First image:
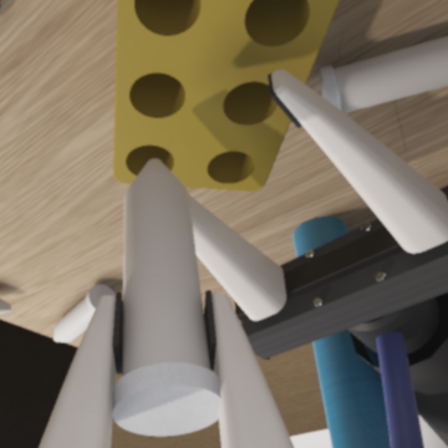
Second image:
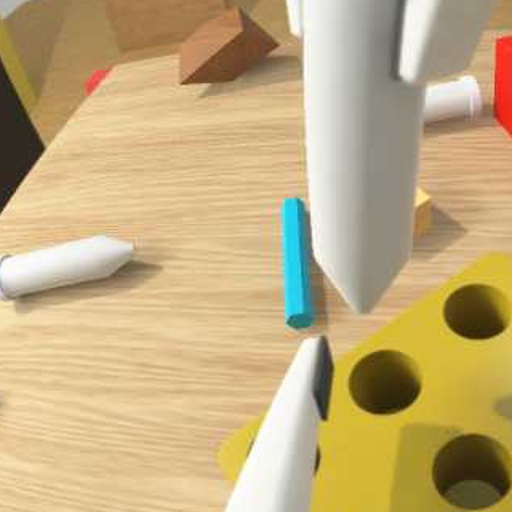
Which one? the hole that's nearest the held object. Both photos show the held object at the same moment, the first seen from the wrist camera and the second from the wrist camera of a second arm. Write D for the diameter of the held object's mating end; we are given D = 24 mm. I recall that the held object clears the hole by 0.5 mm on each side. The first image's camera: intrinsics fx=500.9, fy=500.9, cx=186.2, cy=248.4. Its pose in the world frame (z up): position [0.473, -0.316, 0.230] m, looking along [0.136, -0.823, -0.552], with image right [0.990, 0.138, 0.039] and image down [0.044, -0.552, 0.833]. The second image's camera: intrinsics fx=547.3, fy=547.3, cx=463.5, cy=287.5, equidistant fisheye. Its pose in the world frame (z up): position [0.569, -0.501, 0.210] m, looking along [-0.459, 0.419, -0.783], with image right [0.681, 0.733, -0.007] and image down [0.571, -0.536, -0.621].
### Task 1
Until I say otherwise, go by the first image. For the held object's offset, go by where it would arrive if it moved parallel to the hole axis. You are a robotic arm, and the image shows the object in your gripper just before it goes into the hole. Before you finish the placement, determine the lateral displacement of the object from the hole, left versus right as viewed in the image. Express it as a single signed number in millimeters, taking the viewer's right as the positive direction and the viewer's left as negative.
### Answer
-1.4 mm
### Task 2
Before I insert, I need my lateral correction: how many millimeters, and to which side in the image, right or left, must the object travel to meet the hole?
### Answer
1.4 mm, right
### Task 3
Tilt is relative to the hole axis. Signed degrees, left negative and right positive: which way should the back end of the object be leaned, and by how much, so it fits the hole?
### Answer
-2°
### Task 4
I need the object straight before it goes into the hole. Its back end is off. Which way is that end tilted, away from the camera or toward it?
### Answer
Toward the camera.
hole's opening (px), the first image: (157, 96)
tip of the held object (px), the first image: (154, 164)
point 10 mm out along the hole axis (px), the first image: (157, 111)
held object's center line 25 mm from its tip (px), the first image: (157, 206)
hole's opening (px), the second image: (385, 381)
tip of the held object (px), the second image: (362, 306)
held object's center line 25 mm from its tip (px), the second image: (362, 235)
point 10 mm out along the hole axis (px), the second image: (381, 366)
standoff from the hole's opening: 40.5 mm
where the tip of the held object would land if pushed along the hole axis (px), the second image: (382, 379)
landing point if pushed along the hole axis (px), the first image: (154, 96)
